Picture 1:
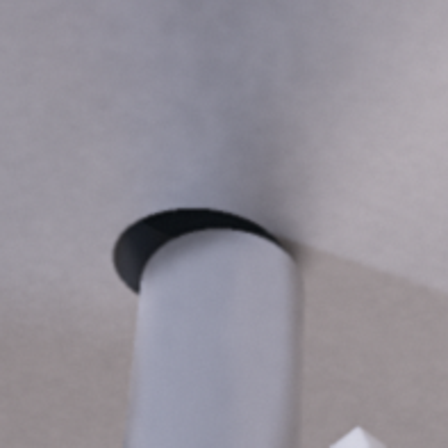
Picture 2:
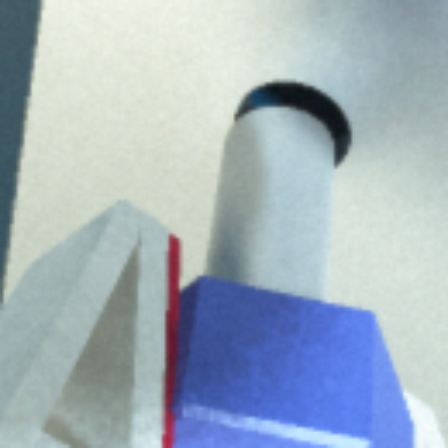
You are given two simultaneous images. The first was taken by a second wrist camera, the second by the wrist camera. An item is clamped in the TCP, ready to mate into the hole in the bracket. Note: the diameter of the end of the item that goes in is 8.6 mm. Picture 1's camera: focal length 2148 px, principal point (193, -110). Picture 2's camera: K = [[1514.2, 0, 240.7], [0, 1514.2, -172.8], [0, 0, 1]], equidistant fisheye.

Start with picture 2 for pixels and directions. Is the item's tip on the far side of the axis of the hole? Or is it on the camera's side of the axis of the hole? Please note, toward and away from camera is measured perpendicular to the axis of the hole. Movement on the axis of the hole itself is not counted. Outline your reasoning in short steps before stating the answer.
Picture 2: tip at (279, 147), hole at (292, 130)
Picture 1: tip at (223, 284), hole at (199, 262)
Let g be the gap along the axis, d the offset away from picture 2's camera, and s the offset to the right in picture 2
s ≈ -0.4 mm
In picture 2 it looks 1.6 mm out along the axis: 0.61 g + 0.79 d = 1.6
In picture 1 it looks 1.3 mm across the axis (right is positive): 0.99 d + 0.16 s = 1.3
Solving: g = 0.8 mm, d = 1.4 mm
Answer: far side
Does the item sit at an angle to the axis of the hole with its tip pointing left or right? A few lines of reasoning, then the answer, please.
Tip at (279, 147)
20 mm back along its center line: (260, 329)
If it were straight, that would be at (212, 320)
The difference has a component of 48.0 px right
At about 15.03 px/mm, that's 48.0 / 15.03 = 3.2 mm
Its rear end leans asin(3.2 / 20) = 9° that way, so its tip points left
Answer: left
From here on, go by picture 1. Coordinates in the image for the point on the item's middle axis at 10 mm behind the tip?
(213, 432)
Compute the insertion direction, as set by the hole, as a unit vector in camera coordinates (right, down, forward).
[0.07, -0.69, 0.72]
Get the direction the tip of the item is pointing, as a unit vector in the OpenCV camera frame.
[0.06, -0.57, 0.82]
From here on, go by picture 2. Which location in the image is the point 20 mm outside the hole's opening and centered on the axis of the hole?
(226, 301)
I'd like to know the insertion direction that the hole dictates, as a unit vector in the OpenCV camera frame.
[0.24, -0.41, 0.88]
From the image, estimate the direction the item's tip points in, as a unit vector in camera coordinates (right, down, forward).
[0.08, -0.43, 0.90]
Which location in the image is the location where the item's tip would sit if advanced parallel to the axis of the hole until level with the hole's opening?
(281, 142)
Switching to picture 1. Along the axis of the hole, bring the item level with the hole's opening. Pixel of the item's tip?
(224, 272)
